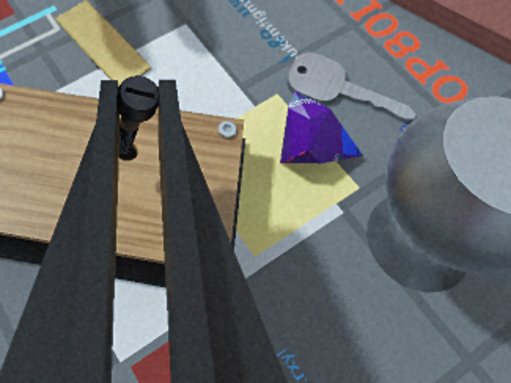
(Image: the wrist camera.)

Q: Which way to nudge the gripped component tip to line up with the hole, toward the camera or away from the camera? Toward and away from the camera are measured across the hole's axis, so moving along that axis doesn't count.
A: Away

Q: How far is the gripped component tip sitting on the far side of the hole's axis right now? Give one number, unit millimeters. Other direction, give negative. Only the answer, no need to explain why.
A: -7.9

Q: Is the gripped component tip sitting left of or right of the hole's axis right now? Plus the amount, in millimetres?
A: 1.6 mm left

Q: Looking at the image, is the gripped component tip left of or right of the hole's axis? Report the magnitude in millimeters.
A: 1.6 mm left

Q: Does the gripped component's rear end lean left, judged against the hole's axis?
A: No

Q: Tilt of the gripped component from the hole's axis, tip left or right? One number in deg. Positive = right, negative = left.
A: -11

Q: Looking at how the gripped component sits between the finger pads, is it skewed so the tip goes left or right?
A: Left

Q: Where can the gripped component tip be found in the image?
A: (121, 145)

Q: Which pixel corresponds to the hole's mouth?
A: (127, 151)

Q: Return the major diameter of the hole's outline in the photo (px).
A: 21

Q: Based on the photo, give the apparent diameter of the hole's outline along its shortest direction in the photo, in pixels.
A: 18

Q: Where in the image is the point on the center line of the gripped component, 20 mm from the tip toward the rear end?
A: (132, 113)

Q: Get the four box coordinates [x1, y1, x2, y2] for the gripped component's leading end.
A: [112, 136, 131, 154]

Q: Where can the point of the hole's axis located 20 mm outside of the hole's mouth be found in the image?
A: (124, 122)

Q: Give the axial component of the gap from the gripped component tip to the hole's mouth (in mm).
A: 20.5

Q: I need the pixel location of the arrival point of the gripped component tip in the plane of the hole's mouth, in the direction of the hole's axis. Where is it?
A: (124, 173)

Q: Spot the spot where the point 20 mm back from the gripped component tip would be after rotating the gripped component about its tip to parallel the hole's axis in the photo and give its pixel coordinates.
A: (118, 112)
